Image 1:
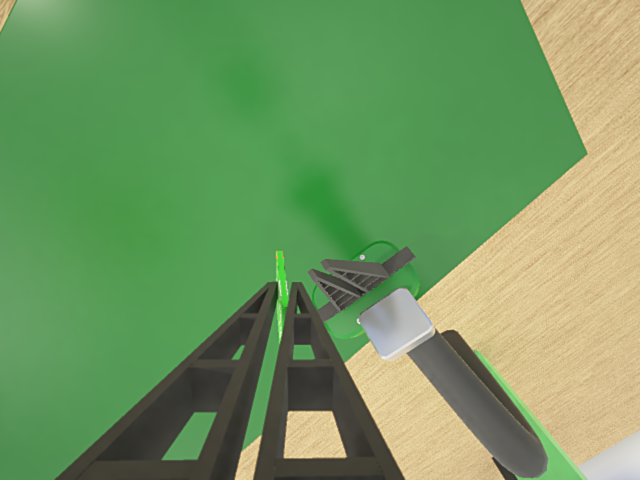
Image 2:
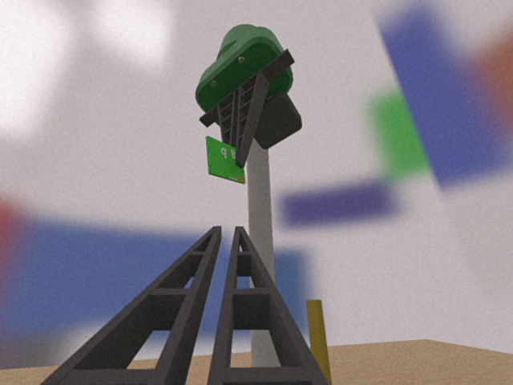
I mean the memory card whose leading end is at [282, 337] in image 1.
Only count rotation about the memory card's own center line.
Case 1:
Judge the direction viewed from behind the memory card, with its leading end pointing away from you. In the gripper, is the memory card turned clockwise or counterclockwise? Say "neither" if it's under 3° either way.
Counterclockwise
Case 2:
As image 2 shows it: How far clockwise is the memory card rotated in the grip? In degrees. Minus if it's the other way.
+9
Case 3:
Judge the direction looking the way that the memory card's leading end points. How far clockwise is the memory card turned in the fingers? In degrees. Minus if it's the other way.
-9
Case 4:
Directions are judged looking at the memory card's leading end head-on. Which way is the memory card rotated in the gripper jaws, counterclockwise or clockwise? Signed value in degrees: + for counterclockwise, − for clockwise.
-9
